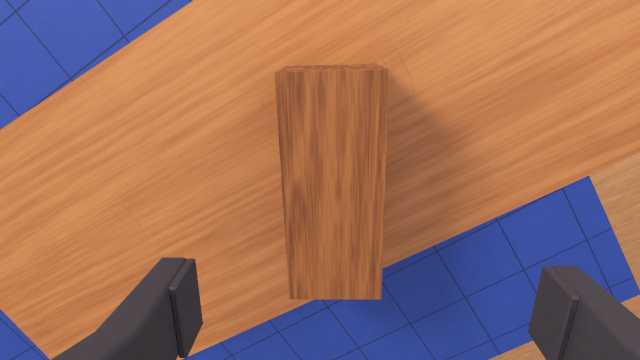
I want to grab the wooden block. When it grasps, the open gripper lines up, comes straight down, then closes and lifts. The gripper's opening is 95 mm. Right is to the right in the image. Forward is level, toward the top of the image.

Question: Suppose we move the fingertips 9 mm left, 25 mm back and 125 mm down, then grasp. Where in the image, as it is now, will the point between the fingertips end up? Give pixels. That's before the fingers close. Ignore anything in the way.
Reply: (333, 203)

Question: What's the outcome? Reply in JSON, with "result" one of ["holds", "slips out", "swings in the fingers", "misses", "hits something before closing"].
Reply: {"result": "misses"}
